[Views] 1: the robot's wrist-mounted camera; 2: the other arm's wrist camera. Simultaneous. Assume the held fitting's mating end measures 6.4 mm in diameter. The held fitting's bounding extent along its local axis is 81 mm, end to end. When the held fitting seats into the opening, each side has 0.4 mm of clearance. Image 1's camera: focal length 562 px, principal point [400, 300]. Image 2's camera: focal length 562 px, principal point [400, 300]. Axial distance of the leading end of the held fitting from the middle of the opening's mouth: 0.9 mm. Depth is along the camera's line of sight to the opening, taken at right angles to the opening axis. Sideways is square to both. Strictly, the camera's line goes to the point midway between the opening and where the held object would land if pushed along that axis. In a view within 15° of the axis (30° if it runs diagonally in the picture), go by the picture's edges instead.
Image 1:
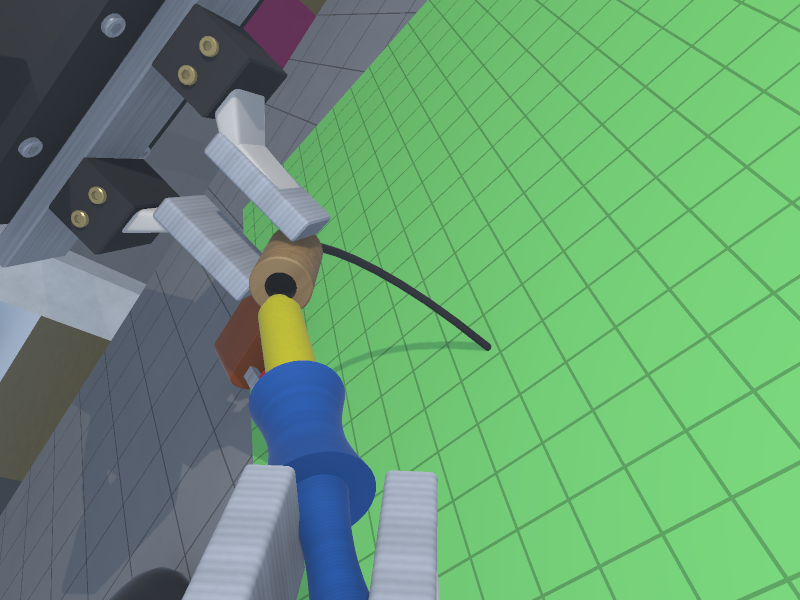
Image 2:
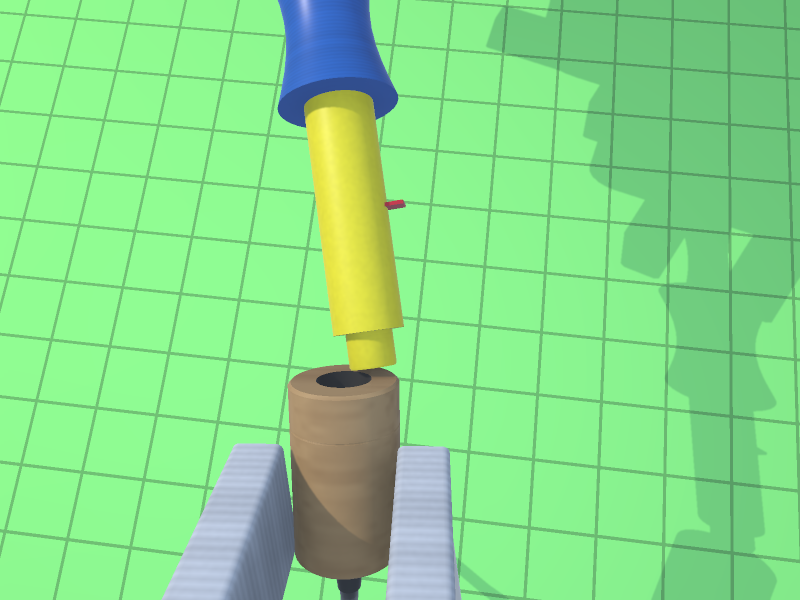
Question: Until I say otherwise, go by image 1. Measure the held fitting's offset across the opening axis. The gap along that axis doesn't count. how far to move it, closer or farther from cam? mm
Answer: closer, 4.3 mm
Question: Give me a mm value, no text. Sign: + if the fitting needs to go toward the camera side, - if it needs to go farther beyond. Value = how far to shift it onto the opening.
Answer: 4.3
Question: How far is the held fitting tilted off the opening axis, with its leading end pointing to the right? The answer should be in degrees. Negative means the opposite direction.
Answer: -14
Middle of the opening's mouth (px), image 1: [280, 287]
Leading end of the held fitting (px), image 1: [278, 306]
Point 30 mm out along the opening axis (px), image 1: [253, 353]
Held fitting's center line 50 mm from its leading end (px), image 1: [309, 453]
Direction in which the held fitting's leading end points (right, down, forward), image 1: [-0.28, -0.45, 0.85]
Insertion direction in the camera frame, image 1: [-0.03, -0.42, 0.91]
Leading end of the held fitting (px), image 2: [373, 367]
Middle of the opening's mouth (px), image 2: [343, 379]
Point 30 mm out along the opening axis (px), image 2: [337, 143]
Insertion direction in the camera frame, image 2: [0.01, 0.99, 0.16]
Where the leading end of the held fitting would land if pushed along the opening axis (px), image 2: [373, 373]
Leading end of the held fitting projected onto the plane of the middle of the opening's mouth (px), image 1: [278, 304]
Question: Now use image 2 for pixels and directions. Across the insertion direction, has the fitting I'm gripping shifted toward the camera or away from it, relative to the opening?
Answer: It has shifted away from the camera.
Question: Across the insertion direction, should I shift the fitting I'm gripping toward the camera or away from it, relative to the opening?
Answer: I should shift it toward the camera.
